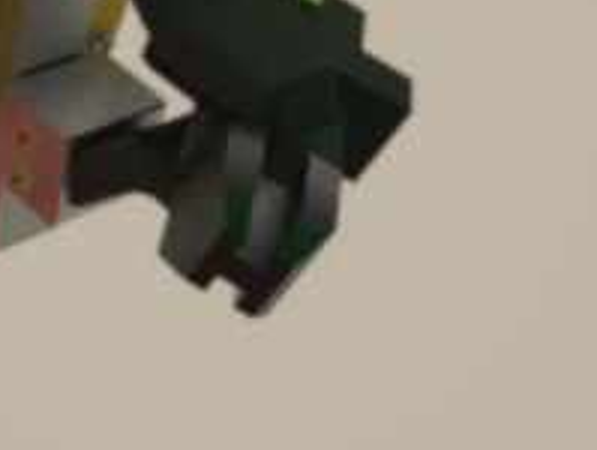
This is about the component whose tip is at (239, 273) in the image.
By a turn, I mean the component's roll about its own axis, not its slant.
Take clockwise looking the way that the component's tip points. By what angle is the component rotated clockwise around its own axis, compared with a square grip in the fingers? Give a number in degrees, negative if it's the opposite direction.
-20
